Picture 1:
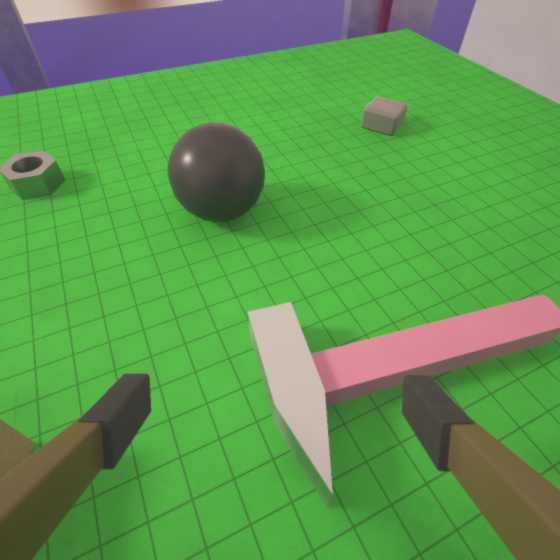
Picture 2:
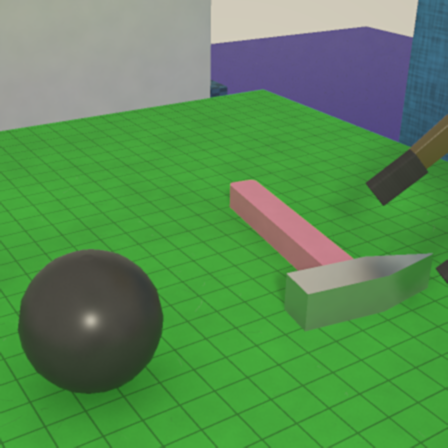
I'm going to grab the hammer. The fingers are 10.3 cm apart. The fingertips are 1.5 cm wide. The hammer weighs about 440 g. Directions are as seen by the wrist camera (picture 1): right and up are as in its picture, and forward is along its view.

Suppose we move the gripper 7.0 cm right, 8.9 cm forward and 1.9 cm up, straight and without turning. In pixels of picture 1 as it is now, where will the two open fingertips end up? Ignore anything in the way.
(306, 323) and (466, 324)

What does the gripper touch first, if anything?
The hammer
